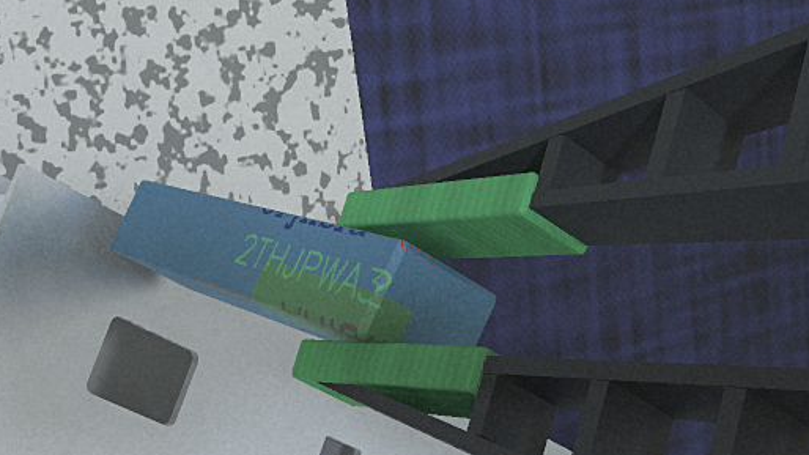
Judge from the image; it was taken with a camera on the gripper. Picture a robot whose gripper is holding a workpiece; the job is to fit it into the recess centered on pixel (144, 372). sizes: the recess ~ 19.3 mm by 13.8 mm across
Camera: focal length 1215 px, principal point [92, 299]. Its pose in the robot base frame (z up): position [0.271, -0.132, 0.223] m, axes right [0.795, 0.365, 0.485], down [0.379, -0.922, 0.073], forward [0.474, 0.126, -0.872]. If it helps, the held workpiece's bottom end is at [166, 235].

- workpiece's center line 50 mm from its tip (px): [357, 293]
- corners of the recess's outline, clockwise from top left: [114, 313], [201, 354], [172, 428], [83, 390]
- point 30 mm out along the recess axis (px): [249, 397]
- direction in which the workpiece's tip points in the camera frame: [-0.44, -0.20, 0.88]
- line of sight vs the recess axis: 32°
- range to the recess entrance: 20.7 cm
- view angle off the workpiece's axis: 31°
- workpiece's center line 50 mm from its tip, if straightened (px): [375, 245]
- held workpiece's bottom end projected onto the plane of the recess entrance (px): [147, 234]

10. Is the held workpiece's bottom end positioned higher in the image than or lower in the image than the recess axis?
higher

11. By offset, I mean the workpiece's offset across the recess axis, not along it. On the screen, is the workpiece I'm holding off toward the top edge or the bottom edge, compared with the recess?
top

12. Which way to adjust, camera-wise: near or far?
Far.

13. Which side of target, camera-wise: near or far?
Near.

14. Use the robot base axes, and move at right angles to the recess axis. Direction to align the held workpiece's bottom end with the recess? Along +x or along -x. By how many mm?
+x, 9 mm

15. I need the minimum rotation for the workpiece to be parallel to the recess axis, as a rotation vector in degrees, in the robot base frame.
[-8, -1, 0]

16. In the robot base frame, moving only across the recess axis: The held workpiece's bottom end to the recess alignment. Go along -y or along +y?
-y

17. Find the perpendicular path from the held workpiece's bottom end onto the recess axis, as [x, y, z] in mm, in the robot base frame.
[9.2, -21.6, 0.0]

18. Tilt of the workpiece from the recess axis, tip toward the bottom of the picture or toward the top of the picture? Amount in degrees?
up, 7°

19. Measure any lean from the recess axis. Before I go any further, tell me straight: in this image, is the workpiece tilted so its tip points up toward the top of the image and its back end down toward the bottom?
Yes

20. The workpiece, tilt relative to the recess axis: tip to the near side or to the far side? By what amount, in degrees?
far side, 2°
